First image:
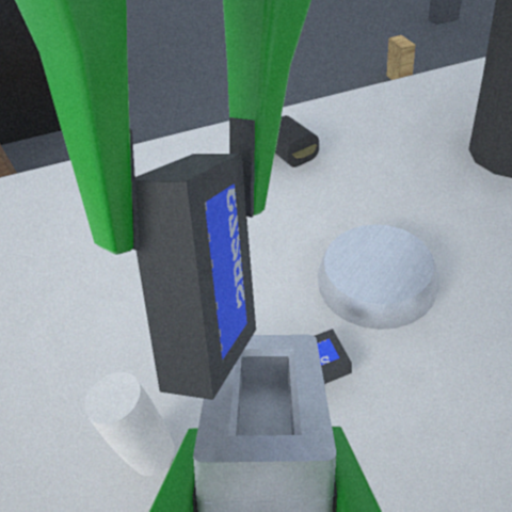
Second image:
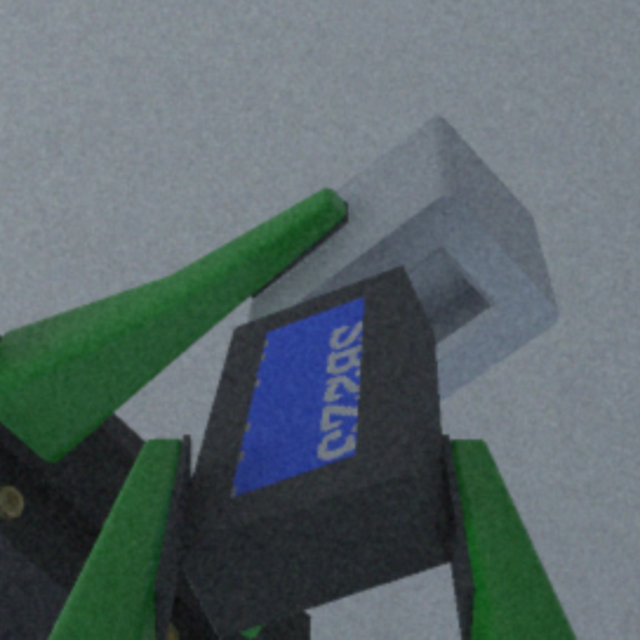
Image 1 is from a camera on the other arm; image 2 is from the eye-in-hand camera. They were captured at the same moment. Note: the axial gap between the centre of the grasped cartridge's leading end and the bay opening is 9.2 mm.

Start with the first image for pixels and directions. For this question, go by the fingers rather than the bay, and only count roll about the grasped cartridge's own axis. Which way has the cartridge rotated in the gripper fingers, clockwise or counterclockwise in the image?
Counterclockwise
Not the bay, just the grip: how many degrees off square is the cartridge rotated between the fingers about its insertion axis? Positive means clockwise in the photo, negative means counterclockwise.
-24°
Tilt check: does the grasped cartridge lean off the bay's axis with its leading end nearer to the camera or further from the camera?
Nearer
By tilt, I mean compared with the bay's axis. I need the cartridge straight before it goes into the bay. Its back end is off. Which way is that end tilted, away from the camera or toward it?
Away from the camera.
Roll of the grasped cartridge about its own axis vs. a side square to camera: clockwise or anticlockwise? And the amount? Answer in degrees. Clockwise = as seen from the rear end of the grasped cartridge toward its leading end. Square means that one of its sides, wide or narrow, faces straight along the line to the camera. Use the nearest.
27 deg clockwise
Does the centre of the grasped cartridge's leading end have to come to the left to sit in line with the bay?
No
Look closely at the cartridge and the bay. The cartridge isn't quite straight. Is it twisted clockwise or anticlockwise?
clockwise
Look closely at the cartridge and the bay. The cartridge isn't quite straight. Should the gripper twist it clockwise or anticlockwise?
anticlockwise
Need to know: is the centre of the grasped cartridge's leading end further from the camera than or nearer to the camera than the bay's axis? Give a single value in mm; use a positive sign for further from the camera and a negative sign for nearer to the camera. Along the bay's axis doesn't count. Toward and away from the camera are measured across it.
-1.5
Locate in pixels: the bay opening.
(265, 386)
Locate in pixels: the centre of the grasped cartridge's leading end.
(212, 358)
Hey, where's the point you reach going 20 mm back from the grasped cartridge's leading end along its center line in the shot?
(202, 270)
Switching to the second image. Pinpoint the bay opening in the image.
(398, 332)
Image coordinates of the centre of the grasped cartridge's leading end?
(334, 330)
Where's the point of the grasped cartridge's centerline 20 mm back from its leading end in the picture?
(324, 423)
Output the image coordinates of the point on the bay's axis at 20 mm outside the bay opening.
(400, 429)
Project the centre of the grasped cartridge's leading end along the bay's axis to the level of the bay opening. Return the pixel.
(337, 290)
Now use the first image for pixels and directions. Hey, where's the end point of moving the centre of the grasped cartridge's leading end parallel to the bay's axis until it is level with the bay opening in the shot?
(214, 394)
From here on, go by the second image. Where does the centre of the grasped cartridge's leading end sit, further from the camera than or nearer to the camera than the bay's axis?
Nearer
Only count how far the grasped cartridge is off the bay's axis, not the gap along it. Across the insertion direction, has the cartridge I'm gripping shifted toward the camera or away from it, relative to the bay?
It has shifted toward the camera.
